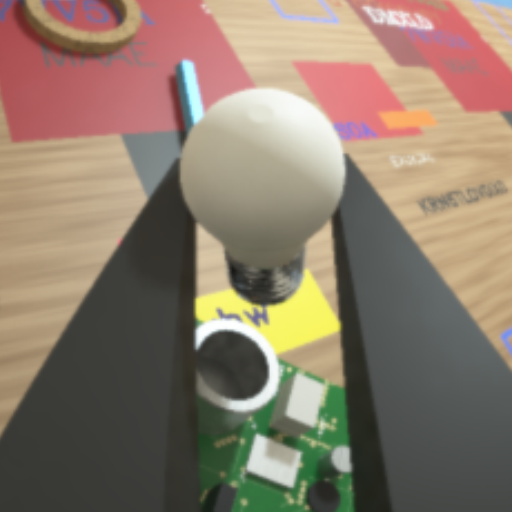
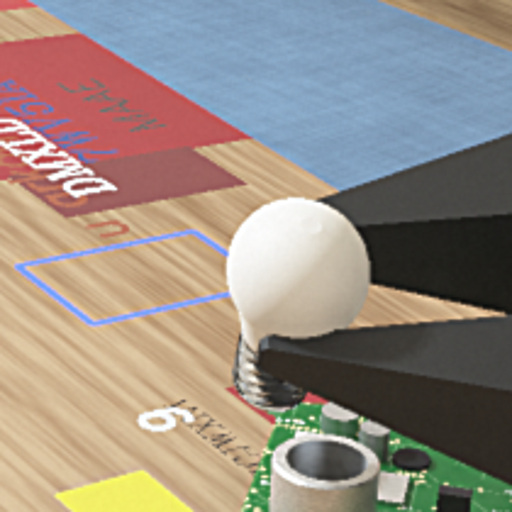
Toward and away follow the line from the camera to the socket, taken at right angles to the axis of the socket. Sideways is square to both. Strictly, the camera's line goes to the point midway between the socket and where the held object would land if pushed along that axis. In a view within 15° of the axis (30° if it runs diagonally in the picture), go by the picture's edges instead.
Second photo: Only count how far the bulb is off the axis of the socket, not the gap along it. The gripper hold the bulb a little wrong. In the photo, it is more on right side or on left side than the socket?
Left side
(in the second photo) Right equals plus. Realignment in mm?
10.9 mm
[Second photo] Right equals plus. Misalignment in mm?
-10.9 mm
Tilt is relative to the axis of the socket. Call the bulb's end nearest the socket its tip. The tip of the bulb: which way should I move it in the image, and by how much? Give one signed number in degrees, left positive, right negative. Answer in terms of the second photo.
-7.6°
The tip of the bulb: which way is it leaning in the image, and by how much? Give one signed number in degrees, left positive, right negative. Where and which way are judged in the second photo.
7.6°
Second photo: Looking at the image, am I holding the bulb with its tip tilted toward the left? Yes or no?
Yes
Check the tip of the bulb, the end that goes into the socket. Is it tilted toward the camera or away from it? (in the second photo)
Away from it
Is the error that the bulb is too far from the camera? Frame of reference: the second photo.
No
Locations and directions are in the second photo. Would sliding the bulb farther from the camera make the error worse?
No
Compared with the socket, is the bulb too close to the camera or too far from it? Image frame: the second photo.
Too close
